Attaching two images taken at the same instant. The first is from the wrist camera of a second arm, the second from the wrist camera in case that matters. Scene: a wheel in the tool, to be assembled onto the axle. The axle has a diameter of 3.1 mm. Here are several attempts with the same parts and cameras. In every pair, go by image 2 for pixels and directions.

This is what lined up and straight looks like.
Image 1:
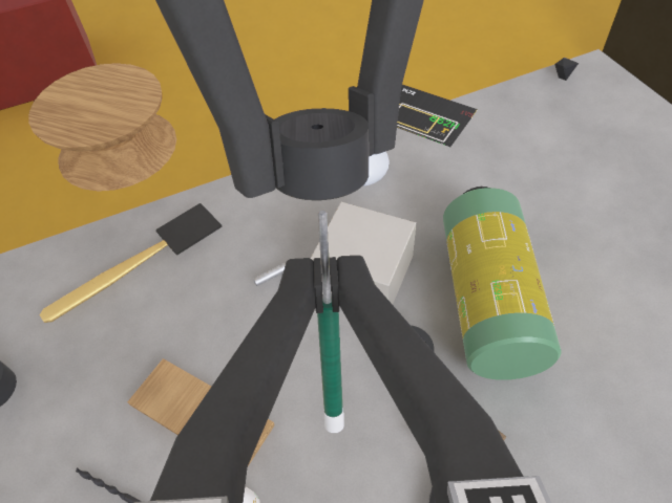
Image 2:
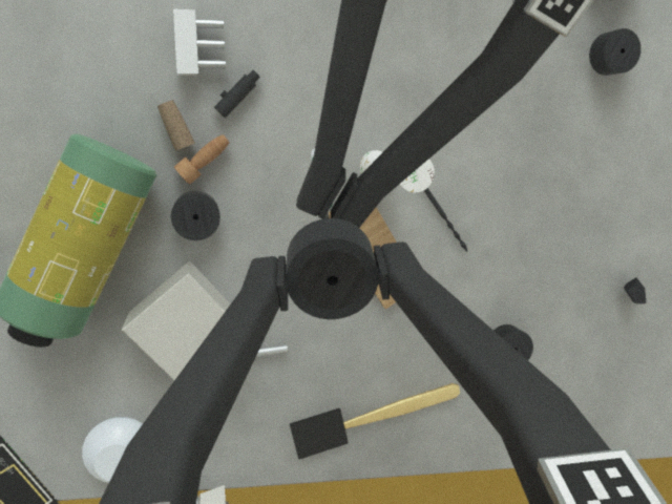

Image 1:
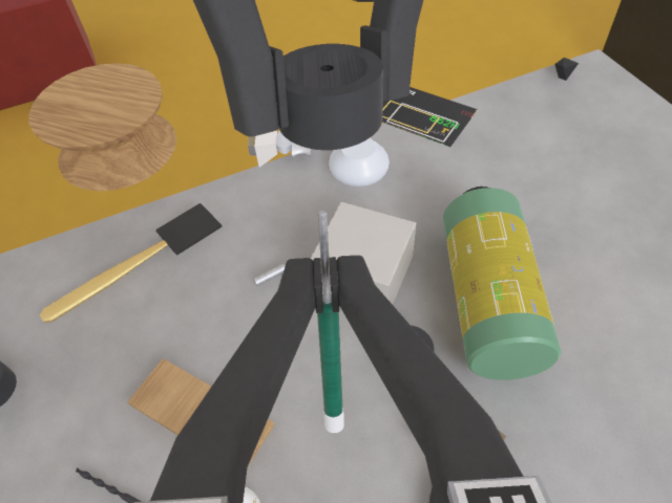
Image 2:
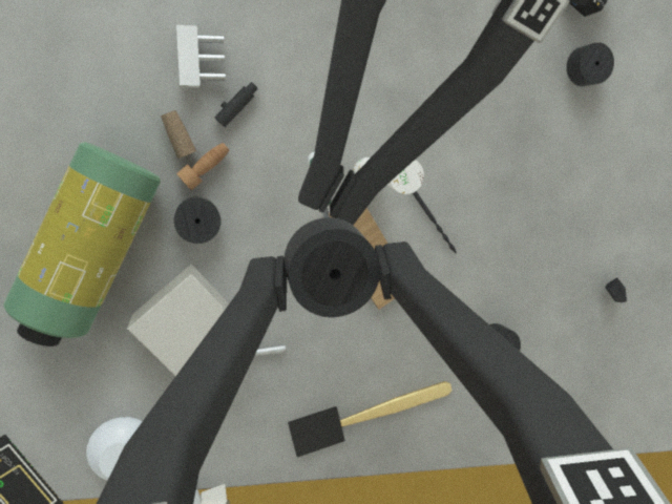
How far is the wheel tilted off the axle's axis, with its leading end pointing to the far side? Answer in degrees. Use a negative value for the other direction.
+7
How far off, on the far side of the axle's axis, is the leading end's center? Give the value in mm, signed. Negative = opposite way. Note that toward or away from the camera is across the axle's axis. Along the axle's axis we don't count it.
-3.1
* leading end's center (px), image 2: (326, 258)
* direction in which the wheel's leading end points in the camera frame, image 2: [-0.18, -0.29, 0.94]

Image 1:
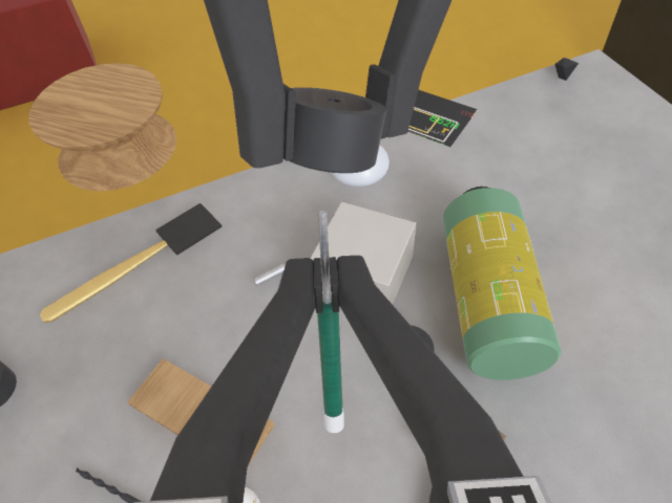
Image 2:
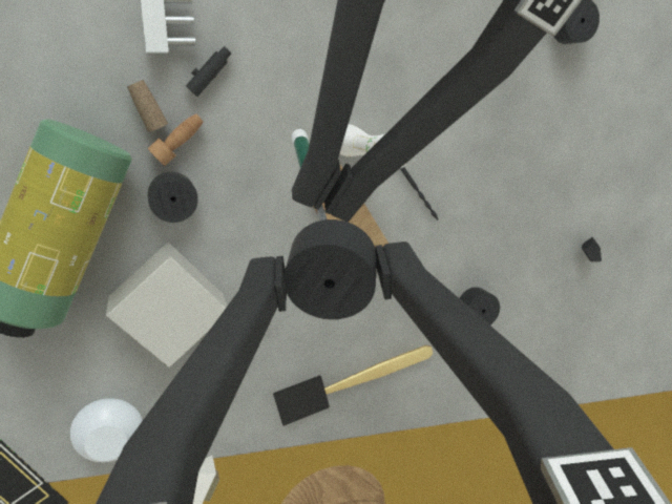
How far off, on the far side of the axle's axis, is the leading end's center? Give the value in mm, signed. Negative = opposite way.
-3.1
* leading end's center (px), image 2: (333, 255)
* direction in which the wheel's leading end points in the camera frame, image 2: [0.08, -0.55, 0.83]
